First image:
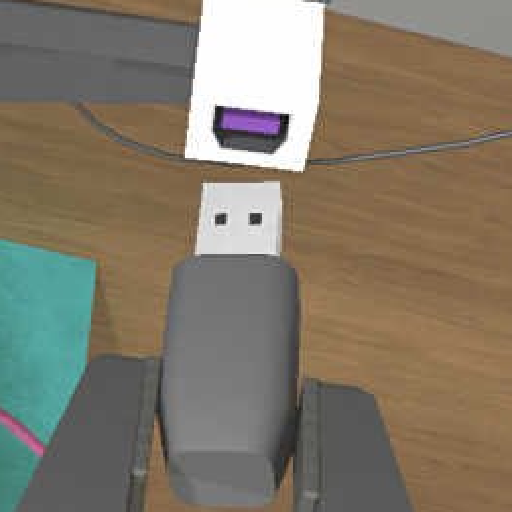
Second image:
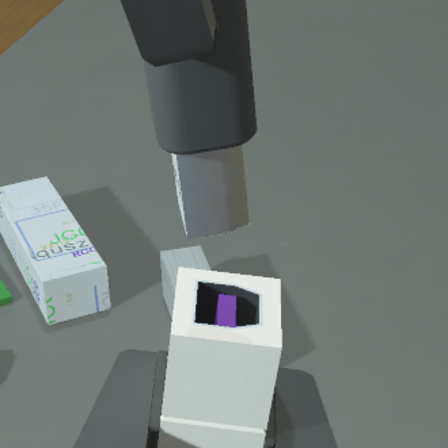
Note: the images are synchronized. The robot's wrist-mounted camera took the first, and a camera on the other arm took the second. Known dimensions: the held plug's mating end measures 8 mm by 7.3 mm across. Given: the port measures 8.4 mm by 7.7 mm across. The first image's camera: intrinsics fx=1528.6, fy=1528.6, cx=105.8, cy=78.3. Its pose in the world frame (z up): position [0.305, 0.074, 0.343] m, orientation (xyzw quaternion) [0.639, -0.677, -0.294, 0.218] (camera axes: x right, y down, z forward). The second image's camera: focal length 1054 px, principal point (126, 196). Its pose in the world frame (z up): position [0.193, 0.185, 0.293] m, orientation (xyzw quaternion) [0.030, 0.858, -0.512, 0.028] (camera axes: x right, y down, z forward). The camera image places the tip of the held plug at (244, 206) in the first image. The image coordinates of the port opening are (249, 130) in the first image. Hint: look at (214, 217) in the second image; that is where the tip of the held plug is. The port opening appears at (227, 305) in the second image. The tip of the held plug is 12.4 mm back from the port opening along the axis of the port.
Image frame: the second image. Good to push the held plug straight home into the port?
Not yet. Swing the held plug's back end 12.0 deg right, pivoting on its tip. Roll it 10.9 deg clockwise, as seen from its back end. Move the held plug 3 mm right. Then push it straight in.
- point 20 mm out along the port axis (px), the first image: (235, 282)
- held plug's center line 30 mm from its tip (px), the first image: (225, 434)
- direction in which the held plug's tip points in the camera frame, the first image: [0.13, -0.63, 0.77]
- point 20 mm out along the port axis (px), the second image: (248, 164)
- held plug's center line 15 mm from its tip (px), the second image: (200, 101)
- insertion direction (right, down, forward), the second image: [-0.07, 0.85, 0.53]
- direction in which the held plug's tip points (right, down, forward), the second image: [0.14, 0.85, 0.51]
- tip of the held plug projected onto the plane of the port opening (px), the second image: (202, 302)
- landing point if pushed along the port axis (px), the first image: (252, 114)
